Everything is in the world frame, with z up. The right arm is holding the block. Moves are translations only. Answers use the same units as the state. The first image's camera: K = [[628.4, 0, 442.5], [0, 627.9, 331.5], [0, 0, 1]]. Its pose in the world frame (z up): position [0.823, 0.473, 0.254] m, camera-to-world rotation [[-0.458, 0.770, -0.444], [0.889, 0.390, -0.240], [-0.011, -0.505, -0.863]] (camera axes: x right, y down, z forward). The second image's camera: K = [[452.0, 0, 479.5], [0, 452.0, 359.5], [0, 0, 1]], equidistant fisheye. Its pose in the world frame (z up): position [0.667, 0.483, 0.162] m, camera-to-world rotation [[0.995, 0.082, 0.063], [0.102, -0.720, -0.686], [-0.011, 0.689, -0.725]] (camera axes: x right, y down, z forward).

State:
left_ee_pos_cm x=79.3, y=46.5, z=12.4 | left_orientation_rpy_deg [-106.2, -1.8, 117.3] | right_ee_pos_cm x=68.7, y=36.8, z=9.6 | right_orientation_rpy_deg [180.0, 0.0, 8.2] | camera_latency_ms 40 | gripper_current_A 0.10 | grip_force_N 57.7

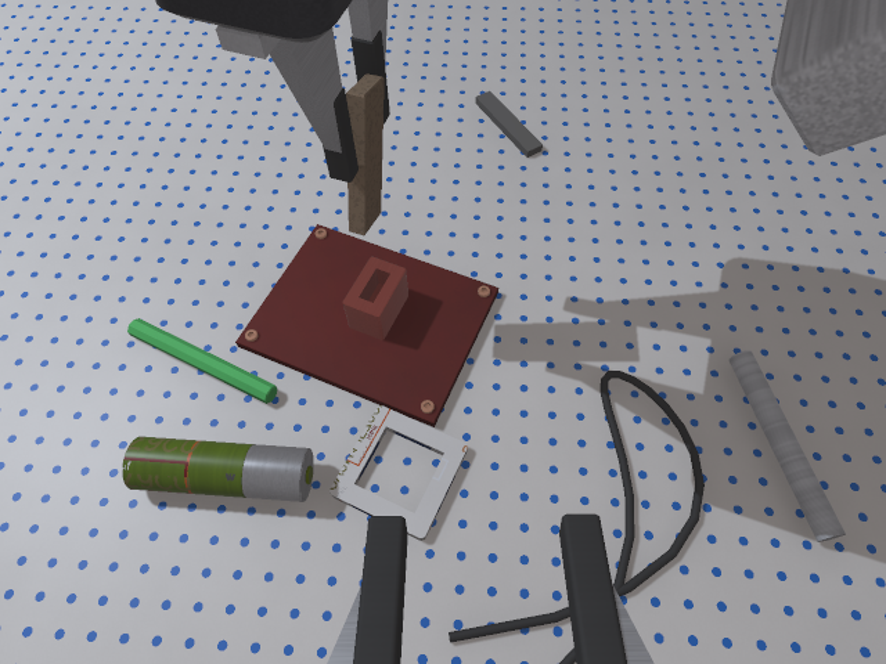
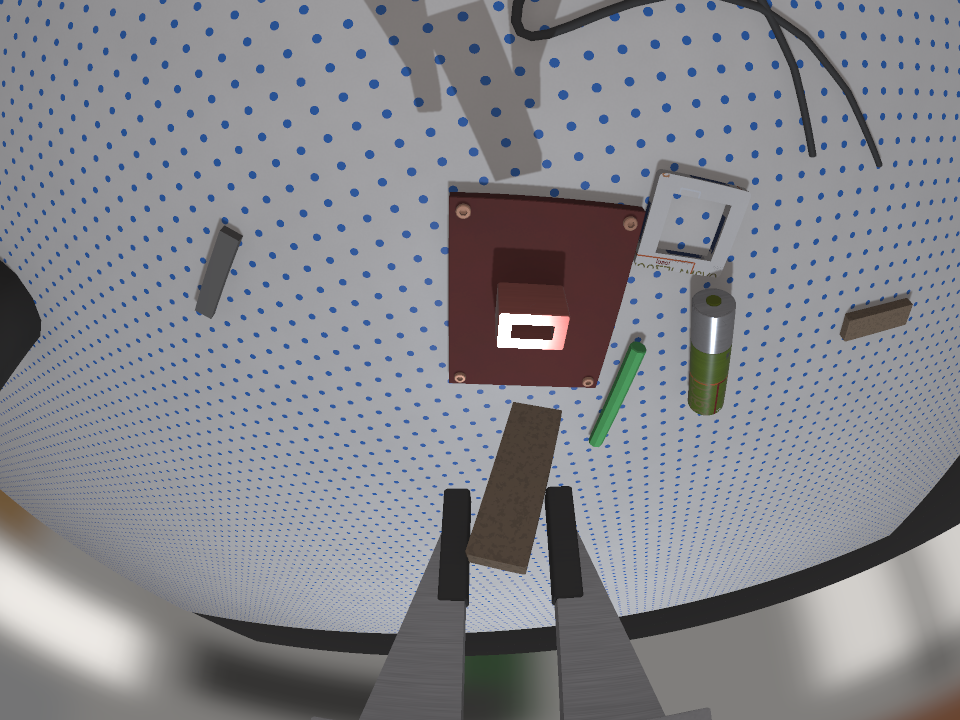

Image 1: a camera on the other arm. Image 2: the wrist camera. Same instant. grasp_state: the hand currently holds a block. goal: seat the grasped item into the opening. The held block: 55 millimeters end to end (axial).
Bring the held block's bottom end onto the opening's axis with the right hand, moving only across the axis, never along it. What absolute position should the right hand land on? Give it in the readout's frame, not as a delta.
x=68.8, y=36.8, z=9.6

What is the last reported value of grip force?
57.7 N
